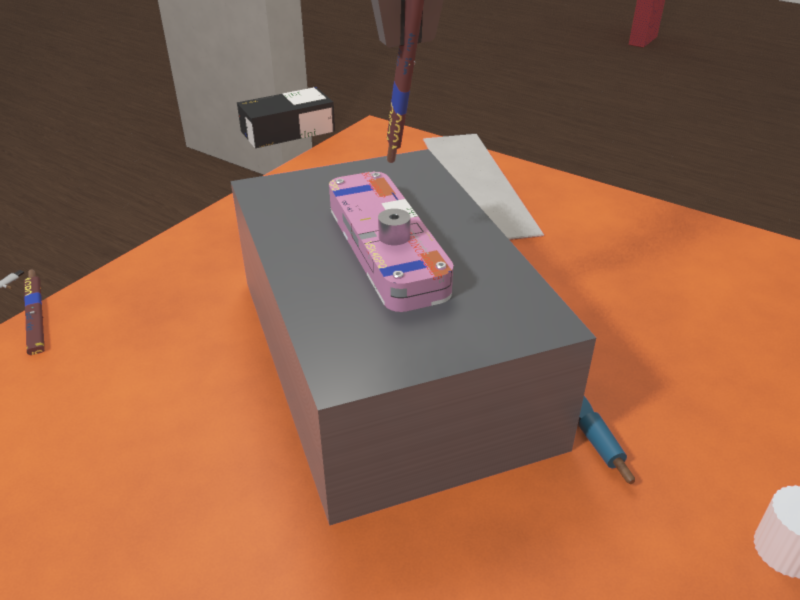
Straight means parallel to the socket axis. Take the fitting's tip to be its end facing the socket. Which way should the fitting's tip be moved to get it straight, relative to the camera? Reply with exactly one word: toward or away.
toward

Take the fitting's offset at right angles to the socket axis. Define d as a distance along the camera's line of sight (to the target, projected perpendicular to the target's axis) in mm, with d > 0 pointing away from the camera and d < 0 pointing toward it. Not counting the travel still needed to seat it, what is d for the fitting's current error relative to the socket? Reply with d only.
3.1

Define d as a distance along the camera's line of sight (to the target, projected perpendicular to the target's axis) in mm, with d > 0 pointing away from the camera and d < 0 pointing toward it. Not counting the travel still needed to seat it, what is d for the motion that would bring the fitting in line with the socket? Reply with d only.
-3.1

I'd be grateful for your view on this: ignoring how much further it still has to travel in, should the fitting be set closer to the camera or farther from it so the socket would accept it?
closer

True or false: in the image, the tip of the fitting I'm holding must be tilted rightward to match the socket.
True

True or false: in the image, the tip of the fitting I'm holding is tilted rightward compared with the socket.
False

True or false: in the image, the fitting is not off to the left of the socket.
False

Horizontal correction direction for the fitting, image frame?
right

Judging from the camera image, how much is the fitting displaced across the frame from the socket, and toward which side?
1.2 mm toward the left
